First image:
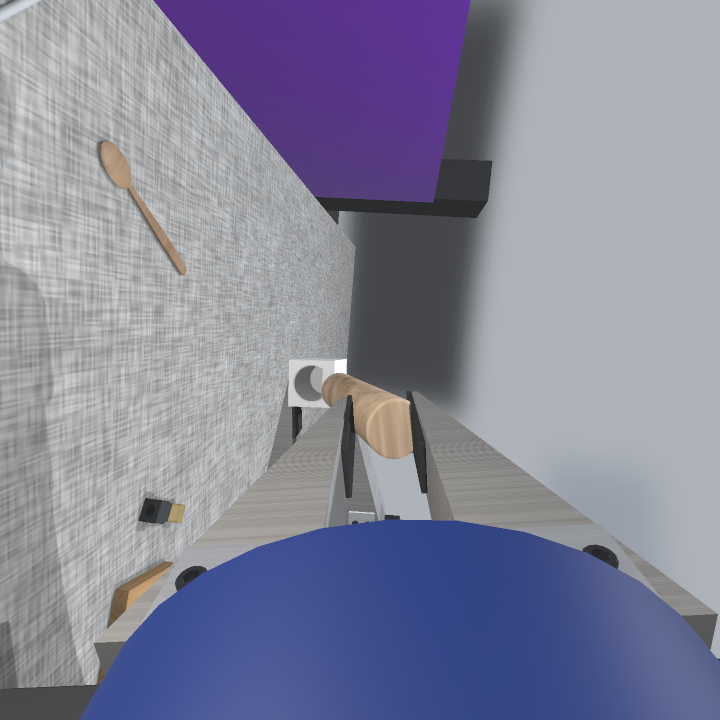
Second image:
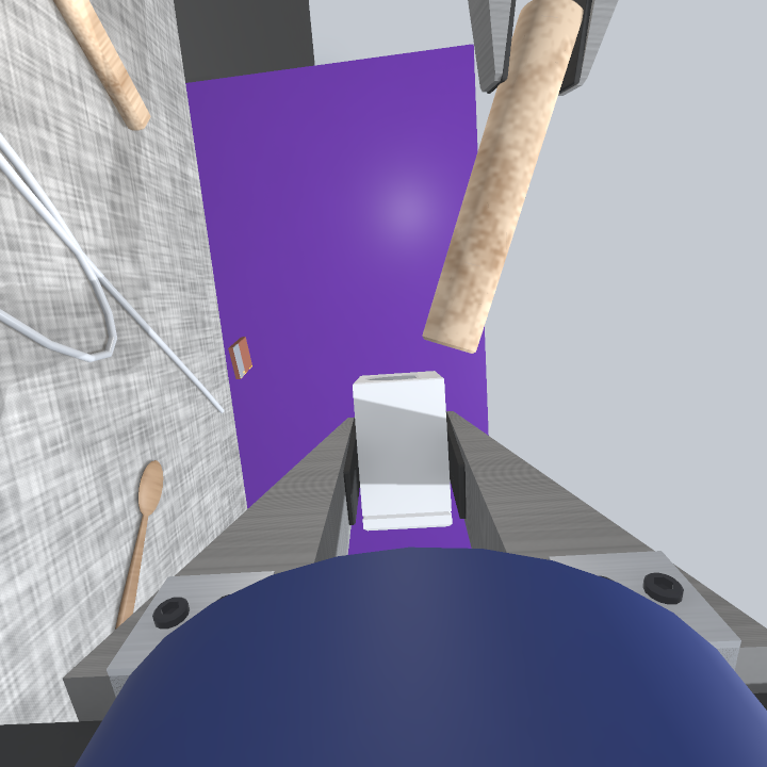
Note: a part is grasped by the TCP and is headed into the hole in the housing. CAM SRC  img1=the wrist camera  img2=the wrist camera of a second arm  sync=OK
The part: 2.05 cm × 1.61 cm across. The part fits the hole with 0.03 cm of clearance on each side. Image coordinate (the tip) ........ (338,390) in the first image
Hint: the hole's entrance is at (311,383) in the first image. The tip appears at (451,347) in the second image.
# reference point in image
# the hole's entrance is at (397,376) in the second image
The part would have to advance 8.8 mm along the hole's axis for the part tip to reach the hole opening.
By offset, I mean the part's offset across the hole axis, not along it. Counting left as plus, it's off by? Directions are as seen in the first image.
-18.2 mm
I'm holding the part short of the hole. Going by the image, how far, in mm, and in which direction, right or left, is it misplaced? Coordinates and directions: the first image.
18.2 mm, right
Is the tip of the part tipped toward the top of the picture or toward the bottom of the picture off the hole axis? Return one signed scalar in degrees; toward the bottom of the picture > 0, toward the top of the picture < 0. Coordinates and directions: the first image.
-2
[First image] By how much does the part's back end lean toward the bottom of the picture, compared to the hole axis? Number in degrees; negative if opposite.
2
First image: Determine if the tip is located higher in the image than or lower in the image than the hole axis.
Lower
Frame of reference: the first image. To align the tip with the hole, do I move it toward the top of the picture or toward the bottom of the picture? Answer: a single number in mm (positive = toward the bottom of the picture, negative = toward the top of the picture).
-3.1
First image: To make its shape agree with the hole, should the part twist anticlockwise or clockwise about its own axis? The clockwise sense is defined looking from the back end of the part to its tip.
Clockwise
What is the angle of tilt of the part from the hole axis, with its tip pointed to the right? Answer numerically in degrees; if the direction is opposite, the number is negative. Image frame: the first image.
-20
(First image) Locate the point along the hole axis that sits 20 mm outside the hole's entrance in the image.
(302,386)
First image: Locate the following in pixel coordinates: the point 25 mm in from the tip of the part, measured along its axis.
(348,396)
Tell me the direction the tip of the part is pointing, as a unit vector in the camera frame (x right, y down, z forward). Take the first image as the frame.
[-0.24, -0.05, 0.97]
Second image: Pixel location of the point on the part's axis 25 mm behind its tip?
(474,273)
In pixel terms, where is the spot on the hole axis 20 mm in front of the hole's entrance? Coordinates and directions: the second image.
(393,317)
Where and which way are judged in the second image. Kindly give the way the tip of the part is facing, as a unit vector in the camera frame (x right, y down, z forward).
[-0.28, 0.95, 0.13]
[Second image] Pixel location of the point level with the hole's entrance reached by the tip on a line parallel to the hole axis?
(452,373)
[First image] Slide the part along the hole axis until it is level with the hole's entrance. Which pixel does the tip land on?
(341,389)
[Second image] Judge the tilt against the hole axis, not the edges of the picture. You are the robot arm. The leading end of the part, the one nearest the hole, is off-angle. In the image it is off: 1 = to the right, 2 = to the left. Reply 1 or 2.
2
